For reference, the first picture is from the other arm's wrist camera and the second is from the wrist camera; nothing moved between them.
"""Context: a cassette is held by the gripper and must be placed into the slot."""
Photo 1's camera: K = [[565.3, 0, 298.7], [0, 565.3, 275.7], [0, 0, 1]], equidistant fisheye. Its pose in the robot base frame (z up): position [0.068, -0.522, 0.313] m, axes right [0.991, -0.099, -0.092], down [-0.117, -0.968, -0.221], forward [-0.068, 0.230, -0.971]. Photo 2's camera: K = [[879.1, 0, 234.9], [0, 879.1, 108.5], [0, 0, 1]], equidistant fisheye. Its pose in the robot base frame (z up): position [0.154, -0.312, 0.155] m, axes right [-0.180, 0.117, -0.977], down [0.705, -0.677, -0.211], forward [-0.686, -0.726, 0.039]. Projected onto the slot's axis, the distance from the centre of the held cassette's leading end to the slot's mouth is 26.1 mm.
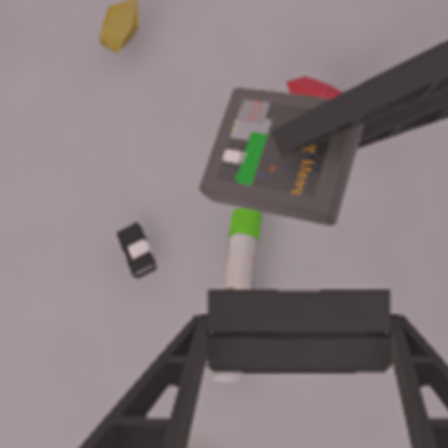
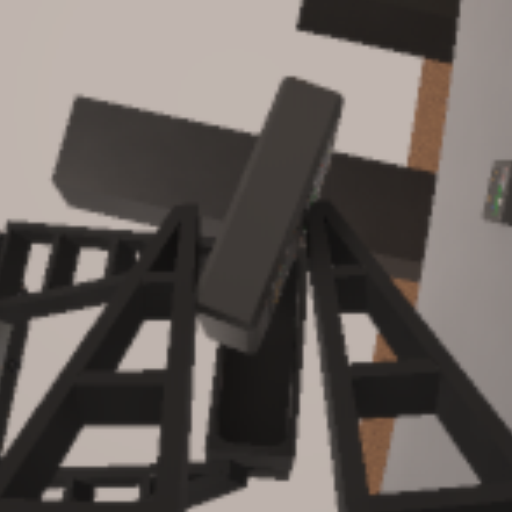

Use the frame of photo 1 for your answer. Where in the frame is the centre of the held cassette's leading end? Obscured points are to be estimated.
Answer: (264,209)
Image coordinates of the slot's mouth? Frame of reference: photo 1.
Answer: (299,293)
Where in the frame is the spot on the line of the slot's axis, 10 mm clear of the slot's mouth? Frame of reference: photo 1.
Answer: (299,260)
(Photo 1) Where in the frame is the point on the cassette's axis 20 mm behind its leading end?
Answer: (283,150)
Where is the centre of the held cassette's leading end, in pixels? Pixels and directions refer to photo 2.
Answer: (268,247)
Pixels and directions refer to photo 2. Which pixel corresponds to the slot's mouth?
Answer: (260,343)
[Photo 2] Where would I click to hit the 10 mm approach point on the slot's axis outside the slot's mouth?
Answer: (262,325)
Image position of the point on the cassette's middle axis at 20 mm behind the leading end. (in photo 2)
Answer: (269,223)
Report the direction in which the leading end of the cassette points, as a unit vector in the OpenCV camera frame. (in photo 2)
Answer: [0.03, 0.37, 0.93]
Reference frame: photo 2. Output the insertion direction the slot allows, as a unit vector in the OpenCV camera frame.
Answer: [-0.02, 0.61, 0.79]
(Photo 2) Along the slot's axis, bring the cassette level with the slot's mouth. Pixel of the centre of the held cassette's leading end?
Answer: (262,301)
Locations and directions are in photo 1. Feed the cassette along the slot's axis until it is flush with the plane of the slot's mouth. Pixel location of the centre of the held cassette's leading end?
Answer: (263,293)
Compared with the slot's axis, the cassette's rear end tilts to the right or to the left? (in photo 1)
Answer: Right
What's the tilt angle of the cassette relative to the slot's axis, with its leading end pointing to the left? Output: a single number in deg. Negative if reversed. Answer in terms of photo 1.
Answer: 16
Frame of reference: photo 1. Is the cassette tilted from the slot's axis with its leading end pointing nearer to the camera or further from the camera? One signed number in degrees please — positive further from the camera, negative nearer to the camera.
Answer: 2
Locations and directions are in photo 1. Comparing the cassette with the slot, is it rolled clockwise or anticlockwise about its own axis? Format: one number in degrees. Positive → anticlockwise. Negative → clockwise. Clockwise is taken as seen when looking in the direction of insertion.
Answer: -16
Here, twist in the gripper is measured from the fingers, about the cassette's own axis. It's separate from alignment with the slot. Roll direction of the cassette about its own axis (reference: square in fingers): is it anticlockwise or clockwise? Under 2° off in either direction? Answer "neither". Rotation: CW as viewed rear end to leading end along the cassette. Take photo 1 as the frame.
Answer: Clockwise
